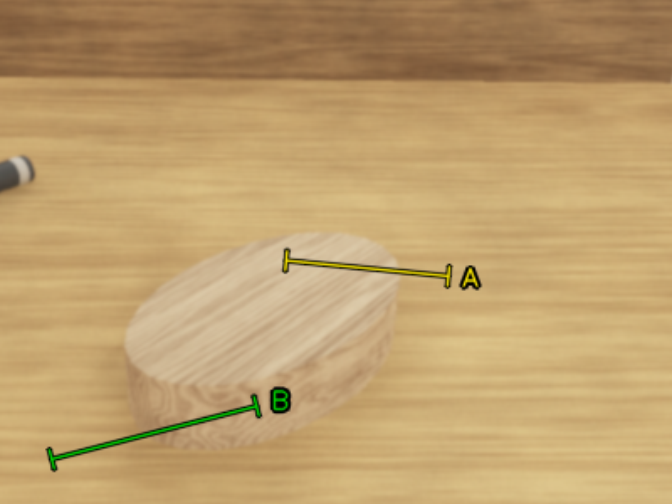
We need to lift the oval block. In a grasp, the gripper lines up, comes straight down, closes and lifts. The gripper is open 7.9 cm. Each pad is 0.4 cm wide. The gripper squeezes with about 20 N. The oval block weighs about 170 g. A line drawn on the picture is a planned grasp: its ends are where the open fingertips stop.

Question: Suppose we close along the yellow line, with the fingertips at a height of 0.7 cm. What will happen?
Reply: The fingers miss it, and close on air.
